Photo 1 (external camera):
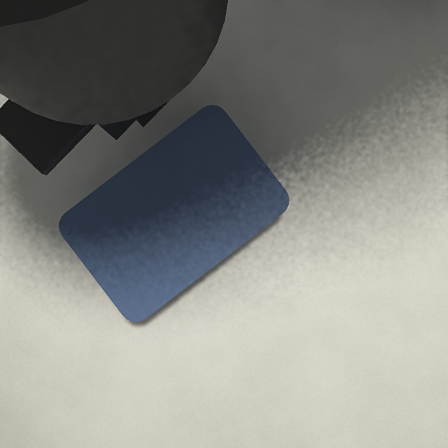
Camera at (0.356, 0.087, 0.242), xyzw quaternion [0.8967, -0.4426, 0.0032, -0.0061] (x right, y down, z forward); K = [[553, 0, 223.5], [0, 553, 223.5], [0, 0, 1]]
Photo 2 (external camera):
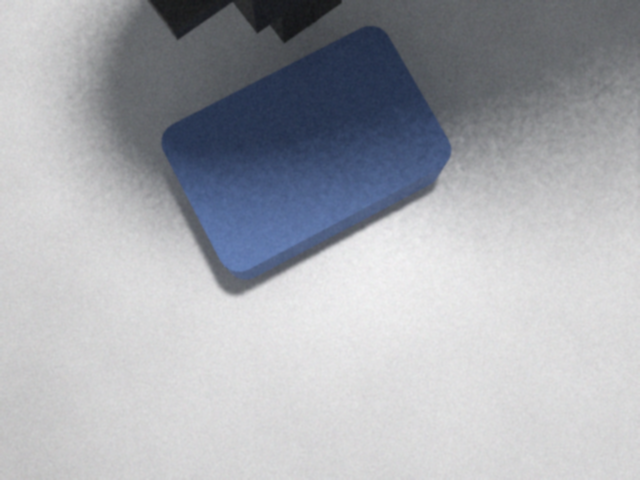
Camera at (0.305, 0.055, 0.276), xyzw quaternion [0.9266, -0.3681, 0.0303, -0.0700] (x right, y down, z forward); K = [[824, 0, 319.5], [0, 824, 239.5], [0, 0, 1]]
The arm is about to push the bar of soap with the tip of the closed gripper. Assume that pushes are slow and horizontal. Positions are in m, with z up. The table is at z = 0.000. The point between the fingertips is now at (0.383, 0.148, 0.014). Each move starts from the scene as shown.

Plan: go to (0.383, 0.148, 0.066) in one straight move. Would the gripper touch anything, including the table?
No

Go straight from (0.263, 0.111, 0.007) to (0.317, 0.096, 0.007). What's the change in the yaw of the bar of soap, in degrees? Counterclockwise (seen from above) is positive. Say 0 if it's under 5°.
11

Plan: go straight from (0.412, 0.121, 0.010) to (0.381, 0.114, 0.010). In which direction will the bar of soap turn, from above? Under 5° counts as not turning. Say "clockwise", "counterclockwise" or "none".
none

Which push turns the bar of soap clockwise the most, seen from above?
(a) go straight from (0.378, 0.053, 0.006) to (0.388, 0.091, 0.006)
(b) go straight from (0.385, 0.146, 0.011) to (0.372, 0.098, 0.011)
(b)

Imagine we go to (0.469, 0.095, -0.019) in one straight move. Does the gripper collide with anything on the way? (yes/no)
yes
